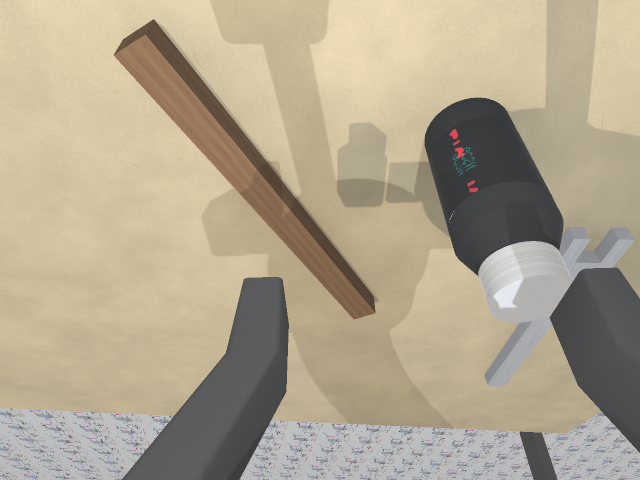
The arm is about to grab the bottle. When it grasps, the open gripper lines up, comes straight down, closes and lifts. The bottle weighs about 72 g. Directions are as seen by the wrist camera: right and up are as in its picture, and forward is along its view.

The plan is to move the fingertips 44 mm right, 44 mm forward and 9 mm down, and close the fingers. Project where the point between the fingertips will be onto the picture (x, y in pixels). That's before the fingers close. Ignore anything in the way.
(518, 308)

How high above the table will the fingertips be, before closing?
89 mm

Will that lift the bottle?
Yes.
